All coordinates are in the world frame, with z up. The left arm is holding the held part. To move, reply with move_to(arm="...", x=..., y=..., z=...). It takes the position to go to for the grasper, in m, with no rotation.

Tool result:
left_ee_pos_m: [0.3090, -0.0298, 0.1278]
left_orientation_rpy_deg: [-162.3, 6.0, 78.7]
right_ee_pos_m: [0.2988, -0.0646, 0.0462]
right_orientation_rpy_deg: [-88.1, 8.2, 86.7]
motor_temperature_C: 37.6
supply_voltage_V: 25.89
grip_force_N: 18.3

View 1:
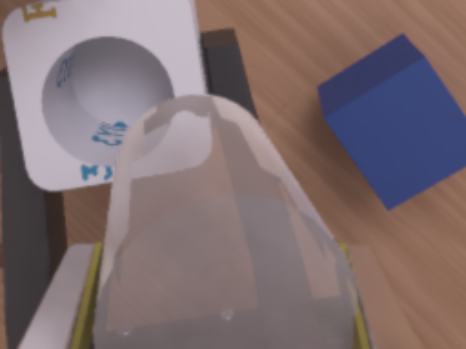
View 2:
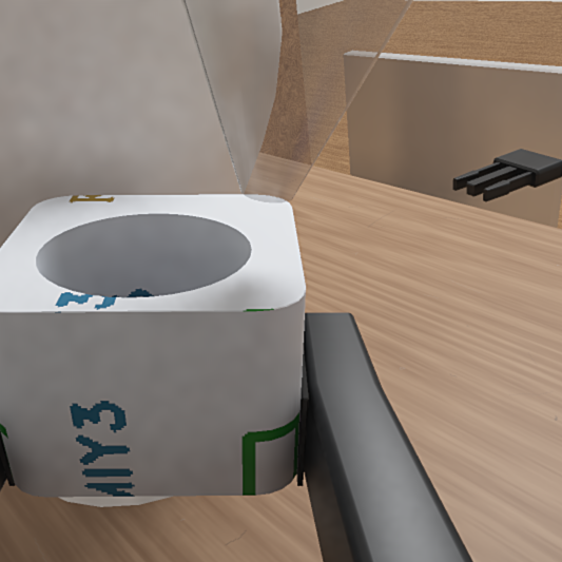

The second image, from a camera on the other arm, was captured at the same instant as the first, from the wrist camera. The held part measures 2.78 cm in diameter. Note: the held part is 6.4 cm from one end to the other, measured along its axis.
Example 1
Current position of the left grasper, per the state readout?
[0.3090, -0.0298, 0.1278]
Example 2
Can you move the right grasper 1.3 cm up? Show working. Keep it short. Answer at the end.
Now at [0.2988, -0.0646, 0.0462]
Move by [0.0000, 0.0000, 0.0130]
x: 0.2988 + 0.0000 = 0.2988
y: -0.0646 + 0.0000 = -0.0646
z: 0.0462 + 0.0130 = 0.0592
So: move_to(arm="right", x=0.2988, y=-0.0646, z=0.0592)
